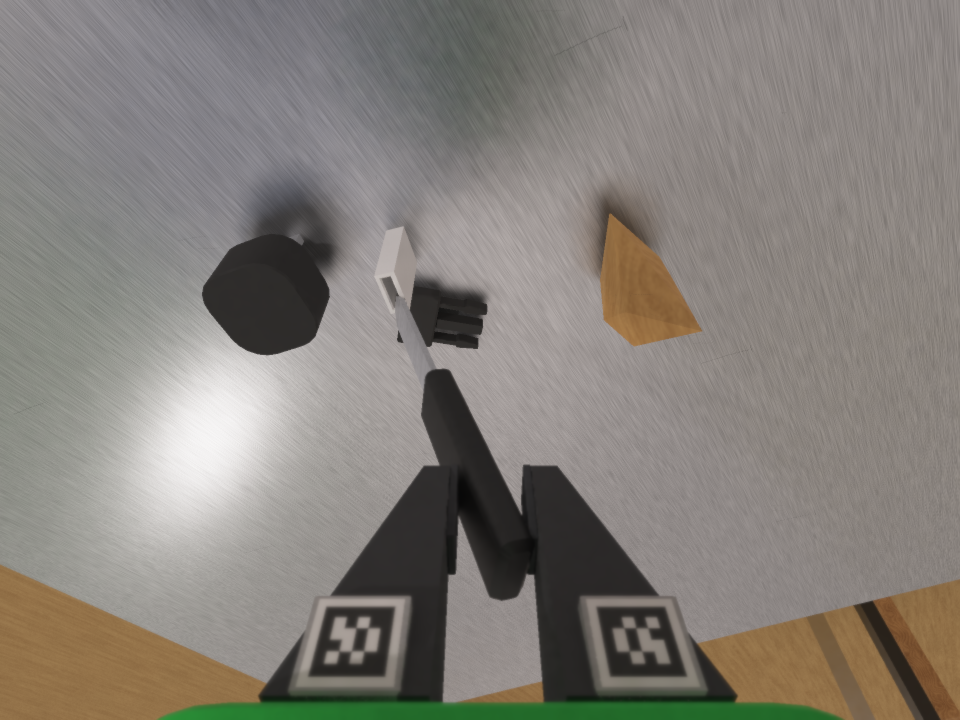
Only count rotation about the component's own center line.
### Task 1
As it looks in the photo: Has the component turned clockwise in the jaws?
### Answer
Yes
